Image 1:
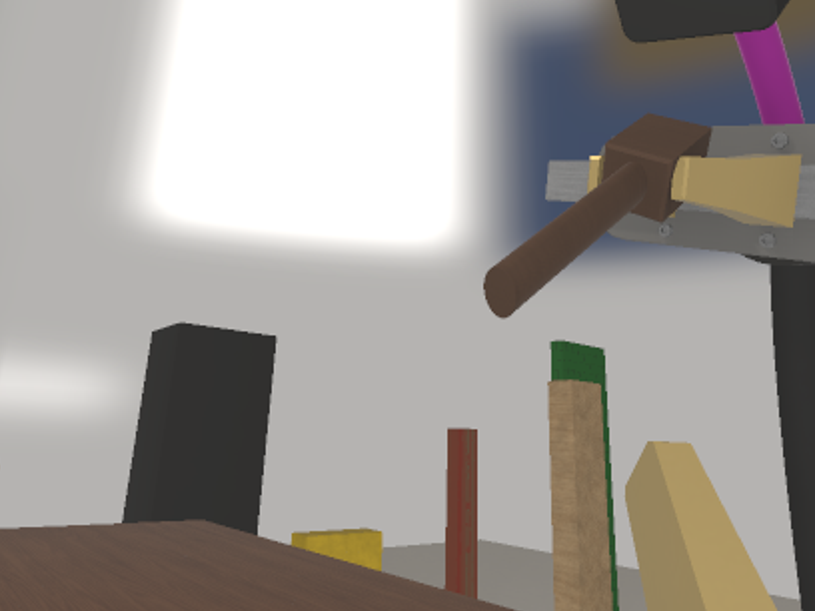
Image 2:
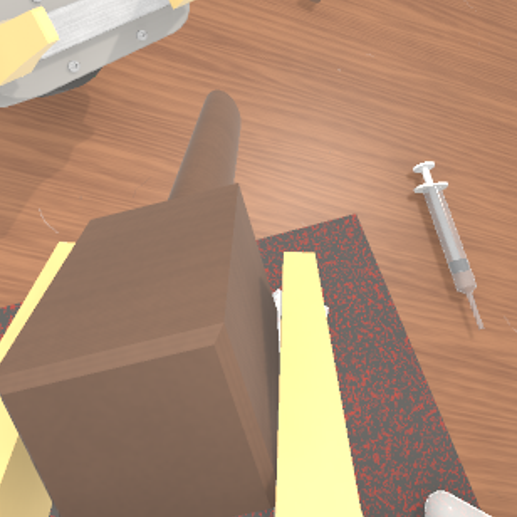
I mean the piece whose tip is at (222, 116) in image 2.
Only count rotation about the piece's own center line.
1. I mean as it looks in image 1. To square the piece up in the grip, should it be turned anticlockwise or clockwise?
Anticlockwise
